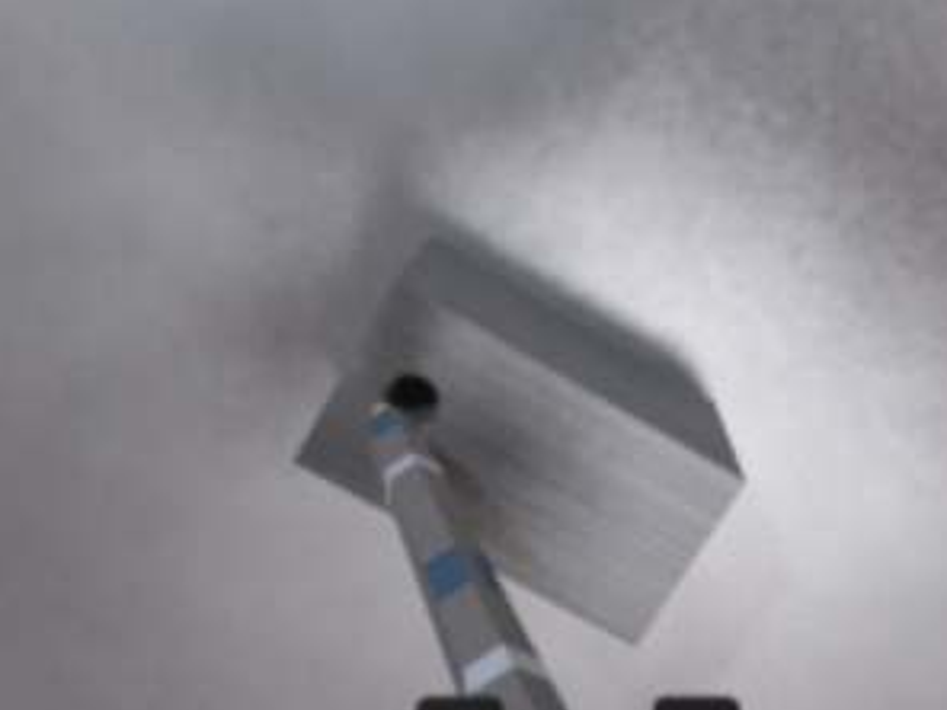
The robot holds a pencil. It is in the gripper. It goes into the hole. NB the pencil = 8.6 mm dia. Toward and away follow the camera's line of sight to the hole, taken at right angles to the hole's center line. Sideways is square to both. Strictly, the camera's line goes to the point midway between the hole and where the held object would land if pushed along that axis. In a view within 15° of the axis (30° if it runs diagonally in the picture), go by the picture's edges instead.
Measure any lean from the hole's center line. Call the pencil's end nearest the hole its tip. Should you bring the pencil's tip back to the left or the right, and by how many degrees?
The right, 13°

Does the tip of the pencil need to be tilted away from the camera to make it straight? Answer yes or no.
no

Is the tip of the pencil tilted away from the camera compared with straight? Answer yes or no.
yes

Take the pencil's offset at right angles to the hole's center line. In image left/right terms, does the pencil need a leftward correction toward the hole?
No

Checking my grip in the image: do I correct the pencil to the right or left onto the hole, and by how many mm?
Right, 5.1 mm
